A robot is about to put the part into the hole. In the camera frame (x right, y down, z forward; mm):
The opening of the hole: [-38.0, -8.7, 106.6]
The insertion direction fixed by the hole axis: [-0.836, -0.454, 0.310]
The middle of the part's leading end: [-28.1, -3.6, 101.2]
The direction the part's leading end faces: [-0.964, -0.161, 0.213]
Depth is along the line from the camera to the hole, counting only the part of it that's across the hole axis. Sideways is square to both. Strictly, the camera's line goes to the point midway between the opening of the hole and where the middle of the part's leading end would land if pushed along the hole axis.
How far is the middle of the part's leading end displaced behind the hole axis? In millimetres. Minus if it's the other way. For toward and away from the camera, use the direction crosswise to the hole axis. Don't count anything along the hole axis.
-1.7

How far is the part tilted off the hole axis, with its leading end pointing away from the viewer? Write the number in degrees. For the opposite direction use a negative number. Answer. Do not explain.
-2.8

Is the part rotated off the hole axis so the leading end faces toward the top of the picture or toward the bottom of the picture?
Down

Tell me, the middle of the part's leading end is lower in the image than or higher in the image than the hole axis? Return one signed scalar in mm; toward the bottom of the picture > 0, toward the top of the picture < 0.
-0.1
